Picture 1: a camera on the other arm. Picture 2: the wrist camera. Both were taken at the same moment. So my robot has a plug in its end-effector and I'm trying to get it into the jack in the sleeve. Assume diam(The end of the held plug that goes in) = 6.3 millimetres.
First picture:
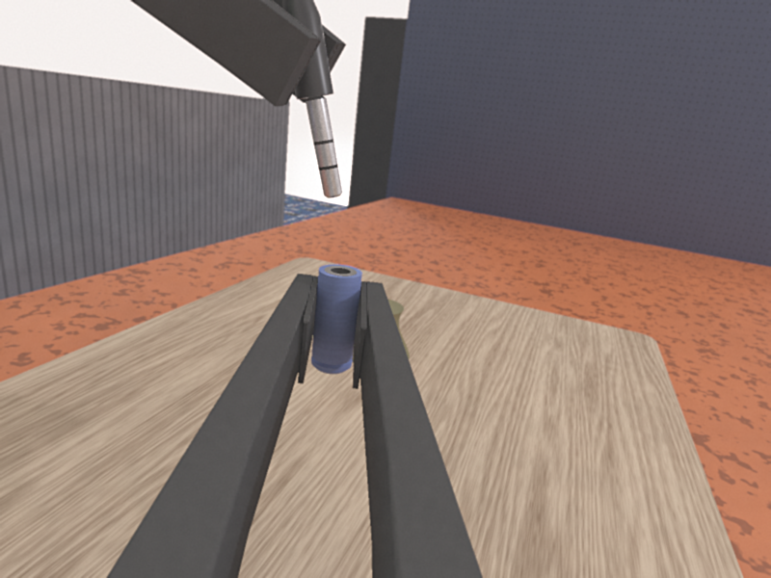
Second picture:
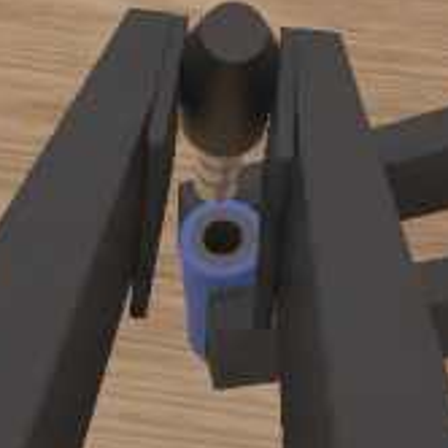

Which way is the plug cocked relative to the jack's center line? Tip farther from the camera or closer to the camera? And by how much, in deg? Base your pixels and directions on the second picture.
15 degrees farther
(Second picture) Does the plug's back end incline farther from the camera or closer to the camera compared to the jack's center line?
closer
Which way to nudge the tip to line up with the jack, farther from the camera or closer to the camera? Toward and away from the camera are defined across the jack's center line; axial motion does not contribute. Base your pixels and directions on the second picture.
farther
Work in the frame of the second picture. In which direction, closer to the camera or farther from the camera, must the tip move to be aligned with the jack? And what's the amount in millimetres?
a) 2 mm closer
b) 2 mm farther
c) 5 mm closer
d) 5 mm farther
d
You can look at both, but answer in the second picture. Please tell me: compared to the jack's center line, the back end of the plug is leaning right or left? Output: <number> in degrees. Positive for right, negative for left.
3
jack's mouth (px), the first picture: [340, 270]
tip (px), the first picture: [333, 197]
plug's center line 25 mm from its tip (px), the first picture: [318, 114]
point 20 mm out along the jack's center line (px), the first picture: [346, 211]
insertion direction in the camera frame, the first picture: [-0.12, 0.94, 0.33]
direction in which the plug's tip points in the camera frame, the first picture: [0.15, 0.93, 0.34]
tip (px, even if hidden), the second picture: [216, 184]
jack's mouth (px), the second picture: [222, 237]
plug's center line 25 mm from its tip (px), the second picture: [222, 129]
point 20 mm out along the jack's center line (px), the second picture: [219, 171]
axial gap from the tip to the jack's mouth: 24 mm
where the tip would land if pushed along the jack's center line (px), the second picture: [220, 263]
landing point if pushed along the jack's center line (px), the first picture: [327, 268]
